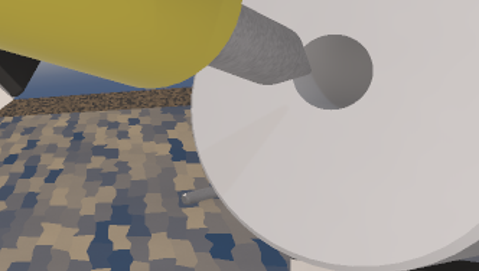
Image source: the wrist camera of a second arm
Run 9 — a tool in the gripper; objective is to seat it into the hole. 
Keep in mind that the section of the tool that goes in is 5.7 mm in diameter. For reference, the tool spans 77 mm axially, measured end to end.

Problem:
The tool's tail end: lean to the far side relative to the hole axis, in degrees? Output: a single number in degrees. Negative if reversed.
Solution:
-8
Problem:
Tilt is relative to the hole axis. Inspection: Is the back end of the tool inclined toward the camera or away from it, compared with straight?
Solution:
The back end is inclined 8° toward the camera.
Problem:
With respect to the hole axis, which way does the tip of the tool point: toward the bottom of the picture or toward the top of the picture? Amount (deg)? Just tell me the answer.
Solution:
8° down
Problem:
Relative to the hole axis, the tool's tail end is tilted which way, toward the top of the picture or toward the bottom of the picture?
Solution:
Up
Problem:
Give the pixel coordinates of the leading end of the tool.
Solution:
[306, 70]
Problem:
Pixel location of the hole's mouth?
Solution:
[330, 72]
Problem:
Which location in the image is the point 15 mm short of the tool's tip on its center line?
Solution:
[237, 41]
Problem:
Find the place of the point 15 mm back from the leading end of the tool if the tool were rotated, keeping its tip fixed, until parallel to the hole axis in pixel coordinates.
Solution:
[212, 62]
